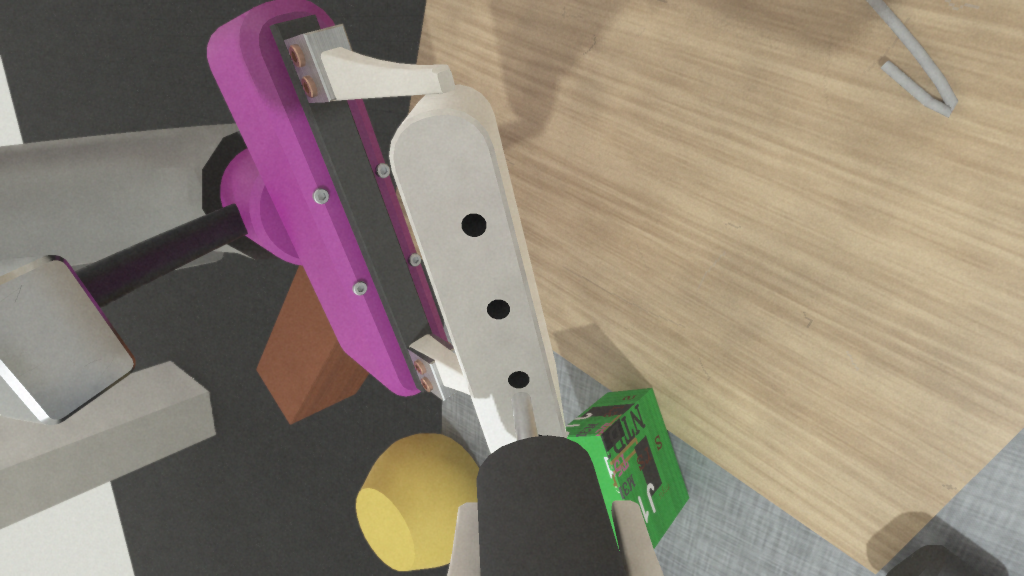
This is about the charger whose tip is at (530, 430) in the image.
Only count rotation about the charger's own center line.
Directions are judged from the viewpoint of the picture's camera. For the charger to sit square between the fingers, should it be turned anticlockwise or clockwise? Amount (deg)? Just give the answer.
Clockwise, 14°
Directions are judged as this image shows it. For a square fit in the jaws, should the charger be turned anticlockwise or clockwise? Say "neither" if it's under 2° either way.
Clockwise
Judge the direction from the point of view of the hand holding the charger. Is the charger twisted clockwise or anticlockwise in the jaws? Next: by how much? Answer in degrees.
Anticlockwise, 14°
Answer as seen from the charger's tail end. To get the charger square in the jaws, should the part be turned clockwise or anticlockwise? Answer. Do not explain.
Clockwise
